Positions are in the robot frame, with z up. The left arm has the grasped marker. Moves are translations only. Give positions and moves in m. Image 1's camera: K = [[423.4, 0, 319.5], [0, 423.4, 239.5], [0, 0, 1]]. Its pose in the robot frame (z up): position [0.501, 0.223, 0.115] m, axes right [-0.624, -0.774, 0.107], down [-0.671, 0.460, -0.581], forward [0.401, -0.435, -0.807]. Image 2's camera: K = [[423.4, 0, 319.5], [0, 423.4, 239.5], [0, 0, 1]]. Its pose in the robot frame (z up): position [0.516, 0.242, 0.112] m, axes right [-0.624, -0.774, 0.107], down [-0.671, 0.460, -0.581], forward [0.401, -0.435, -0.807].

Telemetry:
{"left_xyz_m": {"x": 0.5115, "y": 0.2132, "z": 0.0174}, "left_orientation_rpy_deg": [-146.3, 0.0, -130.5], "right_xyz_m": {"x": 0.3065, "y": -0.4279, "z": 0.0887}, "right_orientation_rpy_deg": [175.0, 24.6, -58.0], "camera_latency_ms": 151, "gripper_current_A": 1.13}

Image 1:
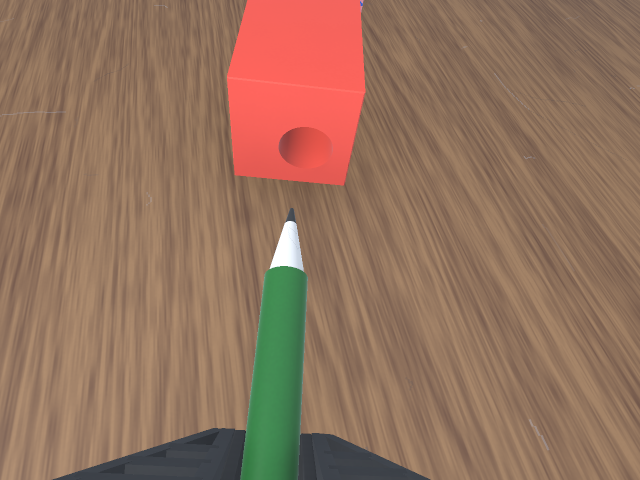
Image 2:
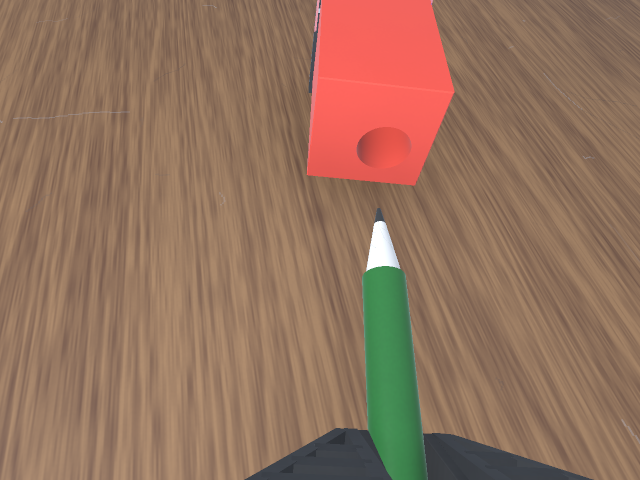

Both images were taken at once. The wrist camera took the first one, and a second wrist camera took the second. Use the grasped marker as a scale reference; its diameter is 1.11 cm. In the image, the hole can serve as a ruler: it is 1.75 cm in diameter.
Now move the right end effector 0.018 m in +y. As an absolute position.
{"x": 0.3065, "y": -0.4099, "z": 0.0887}

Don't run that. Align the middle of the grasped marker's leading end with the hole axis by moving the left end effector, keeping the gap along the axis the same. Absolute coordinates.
{"x": 0.5097, "y": 0.2111, "z": 0.0184}
